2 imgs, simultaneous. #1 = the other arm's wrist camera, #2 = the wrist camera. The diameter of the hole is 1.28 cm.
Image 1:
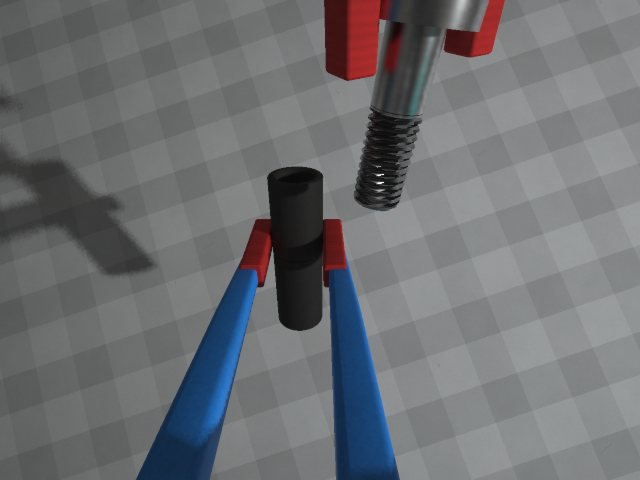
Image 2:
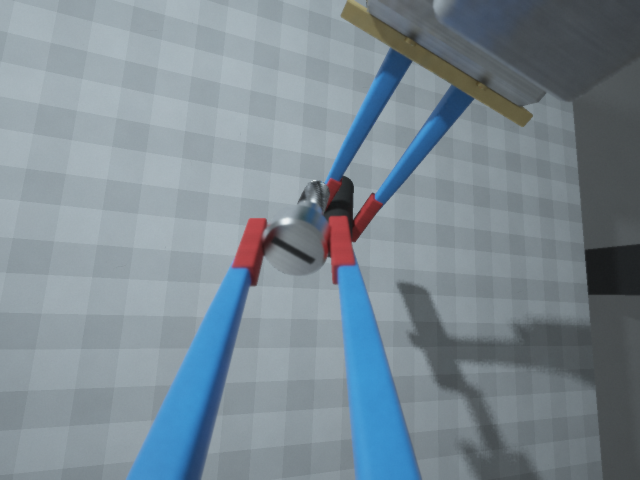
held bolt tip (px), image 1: (375, 200)
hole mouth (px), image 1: (295, 175)
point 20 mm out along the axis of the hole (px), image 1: (292, 110)
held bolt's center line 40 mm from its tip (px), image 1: (419, 12)
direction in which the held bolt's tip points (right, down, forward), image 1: [-0.11, 0.81, 0.57]
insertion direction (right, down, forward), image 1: [0.00, 0.86, 0.51]
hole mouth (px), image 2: (334, 245)
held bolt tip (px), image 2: (317, 191)
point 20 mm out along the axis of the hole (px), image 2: (331, 272)
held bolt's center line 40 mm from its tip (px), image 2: (299, 236)
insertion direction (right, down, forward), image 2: [0.09, -0.62, 0.78]
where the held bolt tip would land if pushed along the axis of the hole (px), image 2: (317, 189)
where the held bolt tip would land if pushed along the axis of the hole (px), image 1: (374, 209)
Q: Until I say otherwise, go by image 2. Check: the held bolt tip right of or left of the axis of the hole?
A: left
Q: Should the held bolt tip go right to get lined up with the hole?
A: yes
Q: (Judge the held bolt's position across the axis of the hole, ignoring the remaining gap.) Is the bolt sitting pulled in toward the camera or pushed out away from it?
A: Pulled in toward the camera, 32 mm.
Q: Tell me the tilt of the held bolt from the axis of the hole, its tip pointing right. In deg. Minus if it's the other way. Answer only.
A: 4.1
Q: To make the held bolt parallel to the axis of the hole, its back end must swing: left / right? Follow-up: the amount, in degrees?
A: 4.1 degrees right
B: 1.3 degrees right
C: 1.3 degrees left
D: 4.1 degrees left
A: A
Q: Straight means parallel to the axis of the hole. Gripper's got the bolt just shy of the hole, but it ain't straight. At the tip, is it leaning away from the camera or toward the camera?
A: Away
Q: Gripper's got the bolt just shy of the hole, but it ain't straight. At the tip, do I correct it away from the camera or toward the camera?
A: Toward
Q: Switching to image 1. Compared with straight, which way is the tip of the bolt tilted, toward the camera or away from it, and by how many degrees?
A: Away from the camera, 4.7°
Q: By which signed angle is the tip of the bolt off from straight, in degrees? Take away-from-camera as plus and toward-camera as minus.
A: +4.7°
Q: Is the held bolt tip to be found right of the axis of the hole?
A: yes
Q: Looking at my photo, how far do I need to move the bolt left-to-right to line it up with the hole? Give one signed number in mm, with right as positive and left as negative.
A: -23 mm
